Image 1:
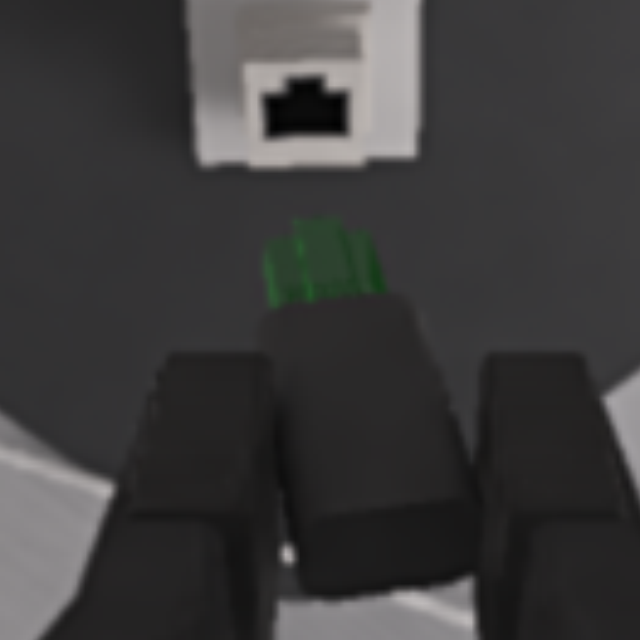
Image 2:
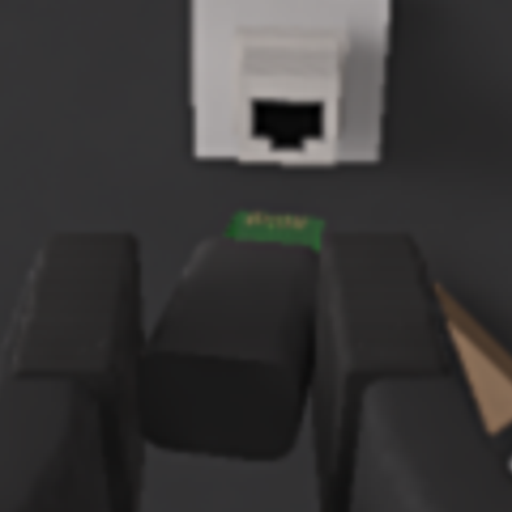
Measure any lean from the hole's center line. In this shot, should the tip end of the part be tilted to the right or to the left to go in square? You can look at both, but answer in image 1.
It should be tilted to the right.

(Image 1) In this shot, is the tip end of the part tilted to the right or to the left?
It's tilted to the left.

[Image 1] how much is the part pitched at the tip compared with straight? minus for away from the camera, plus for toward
+6°
